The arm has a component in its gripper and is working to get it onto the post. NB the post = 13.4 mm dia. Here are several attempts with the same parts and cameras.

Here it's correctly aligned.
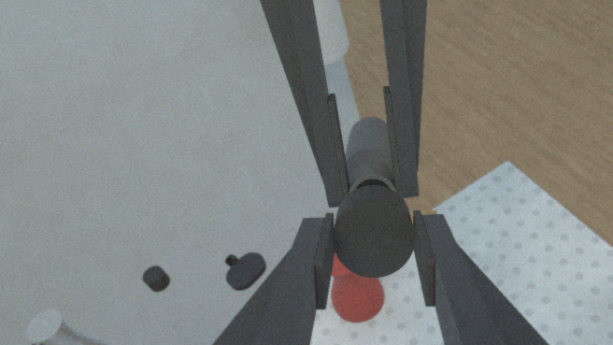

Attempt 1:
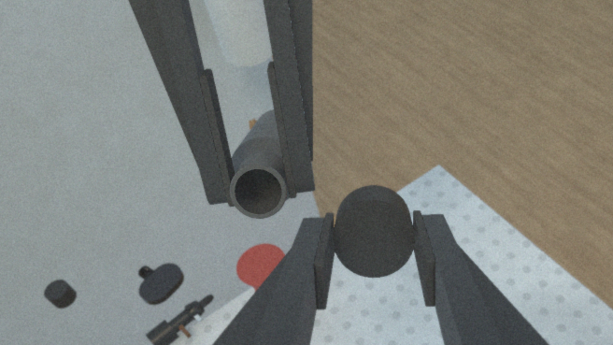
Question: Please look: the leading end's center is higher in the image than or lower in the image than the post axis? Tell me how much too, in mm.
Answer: lower, 7.5 mm

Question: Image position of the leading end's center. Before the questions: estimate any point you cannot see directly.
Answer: (373, 221)

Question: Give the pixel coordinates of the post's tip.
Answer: (258, 191)

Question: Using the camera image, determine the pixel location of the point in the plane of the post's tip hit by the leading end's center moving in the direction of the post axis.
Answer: (372, 219)

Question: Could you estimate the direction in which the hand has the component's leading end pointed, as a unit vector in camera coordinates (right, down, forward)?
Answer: [-0.01, -0.32, 0.95]

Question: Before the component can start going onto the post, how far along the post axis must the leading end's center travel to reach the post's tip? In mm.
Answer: Unclear when looking along the axis: roughly 0 to 15 mm. A look from the side would settle it.

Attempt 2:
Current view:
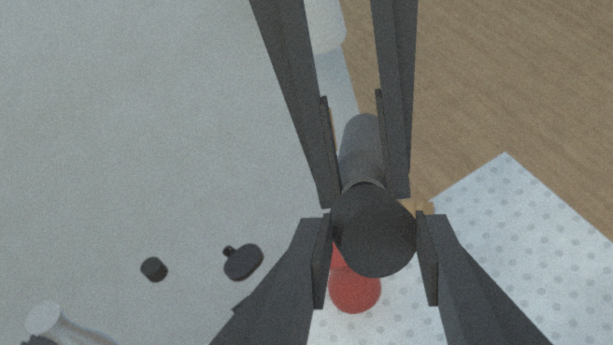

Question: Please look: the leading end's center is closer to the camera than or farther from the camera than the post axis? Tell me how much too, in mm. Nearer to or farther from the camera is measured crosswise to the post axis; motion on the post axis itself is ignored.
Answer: closer, 1.8 mm

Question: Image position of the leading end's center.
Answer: (364, 220)

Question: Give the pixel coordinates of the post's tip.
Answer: (364, 200)

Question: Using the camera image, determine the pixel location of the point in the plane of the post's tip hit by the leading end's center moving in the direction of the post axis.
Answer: (364, 194)

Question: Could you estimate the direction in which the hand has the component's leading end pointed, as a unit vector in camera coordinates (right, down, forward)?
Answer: [-0.29, -0.36, 0.89]

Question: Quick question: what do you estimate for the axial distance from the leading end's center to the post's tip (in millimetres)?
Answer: 22.3 mm

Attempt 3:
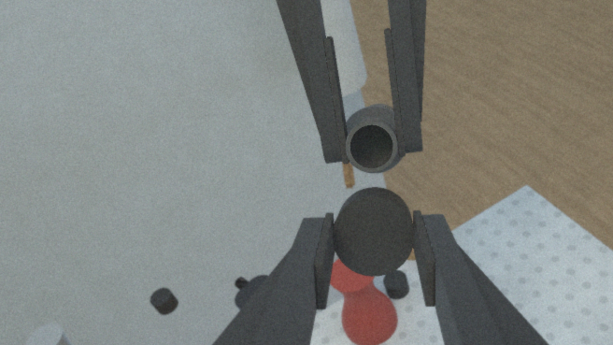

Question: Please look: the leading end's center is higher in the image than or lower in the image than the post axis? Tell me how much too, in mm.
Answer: lower, 17.6 mm

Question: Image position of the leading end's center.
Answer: (374, 223)

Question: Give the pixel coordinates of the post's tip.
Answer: (371, 146)

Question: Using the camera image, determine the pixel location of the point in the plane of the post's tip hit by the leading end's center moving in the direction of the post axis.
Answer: (376, 214)

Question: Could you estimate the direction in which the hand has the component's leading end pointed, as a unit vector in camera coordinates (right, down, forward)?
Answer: [0.03, -0.23, 0.97]

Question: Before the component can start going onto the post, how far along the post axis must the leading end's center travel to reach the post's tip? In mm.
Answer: Unclear when looking along the axis: roughly 9 to 25 mm. A look from the side would settle it.
